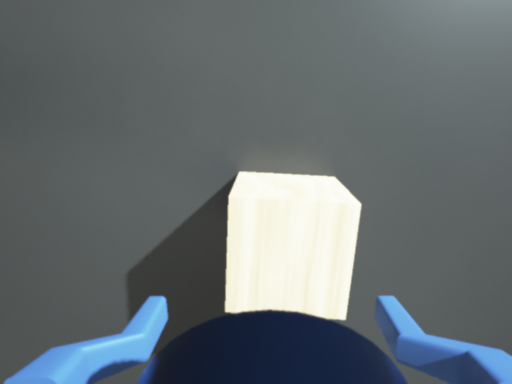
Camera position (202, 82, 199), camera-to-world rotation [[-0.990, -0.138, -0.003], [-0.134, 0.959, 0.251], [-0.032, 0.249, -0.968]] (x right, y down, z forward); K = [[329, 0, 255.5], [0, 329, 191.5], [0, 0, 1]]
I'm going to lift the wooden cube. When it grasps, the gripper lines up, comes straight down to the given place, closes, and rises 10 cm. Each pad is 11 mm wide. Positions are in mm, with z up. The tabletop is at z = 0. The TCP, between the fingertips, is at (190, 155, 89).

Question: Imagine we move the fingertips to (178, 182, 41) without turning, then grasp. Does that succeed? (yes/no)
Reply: no

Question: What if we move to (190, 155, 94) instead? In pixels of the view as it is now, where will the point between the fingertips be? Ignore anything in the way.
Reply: (269, 316)

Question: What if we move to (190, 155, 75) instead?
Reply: (269, 288)
